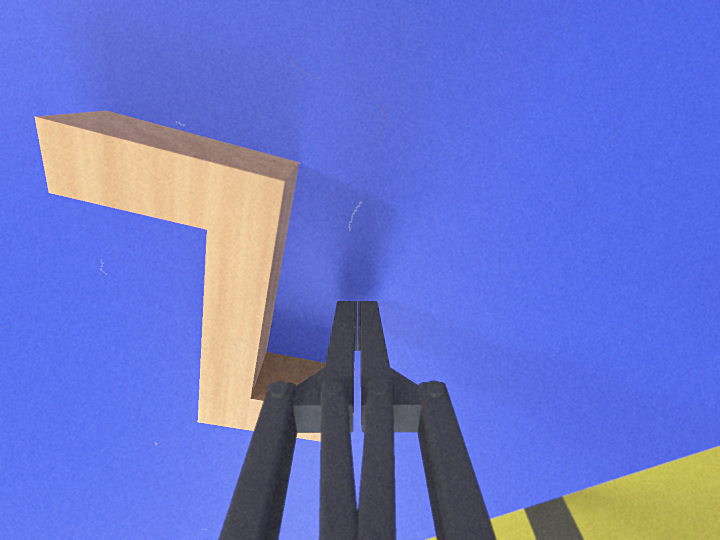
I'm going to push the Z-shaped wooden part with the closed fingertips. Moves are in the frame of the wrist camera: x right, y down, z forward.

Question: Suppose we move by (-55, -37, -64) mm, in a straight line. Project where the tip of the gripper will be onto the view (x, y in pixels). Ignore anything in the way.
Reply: (96, 179)

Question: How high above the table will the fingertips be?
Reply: 44 mm

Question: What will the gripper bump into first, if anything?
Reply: The Z-shaped wooden part

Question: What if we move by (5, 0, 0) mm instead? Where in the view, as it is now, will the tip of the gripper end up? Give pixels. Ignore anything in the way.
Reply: (368, 312)

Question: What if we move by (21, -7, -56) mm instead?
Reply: (445, 314)

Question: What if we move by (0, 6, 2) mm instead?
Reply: (357, 325)

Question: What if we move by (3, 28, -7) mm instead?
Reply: (364, 386)

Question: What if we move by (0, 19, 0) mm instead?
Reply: (357, 359)

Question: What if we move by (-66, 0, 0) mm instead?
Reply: (195, 312)
